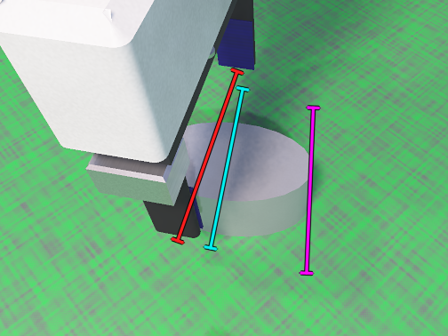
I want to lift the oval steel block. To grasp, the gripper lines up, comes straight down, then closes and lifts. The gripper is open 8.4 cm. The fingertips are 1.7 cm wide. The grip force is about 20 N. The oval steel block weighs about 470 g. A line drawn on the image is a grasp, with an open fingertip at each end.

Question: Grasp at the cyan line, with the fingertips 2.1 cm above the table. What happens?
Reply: It's held firmly, and lifts cleanly.
